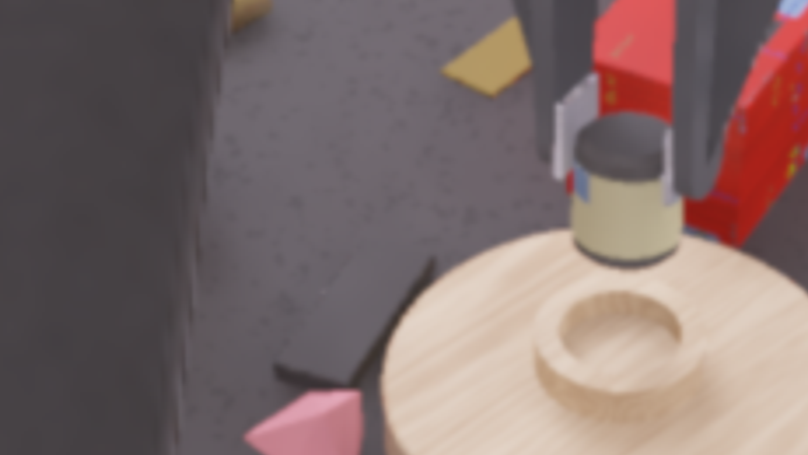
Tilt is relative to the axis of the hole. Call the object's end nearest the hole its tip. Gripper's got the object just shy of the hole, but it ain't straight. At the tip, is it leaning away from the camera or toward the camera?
Toward
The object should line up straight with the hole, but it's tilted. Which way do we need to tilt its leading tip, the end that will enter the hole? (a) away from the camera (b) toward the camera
a
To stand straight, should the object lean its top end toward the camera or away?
toward
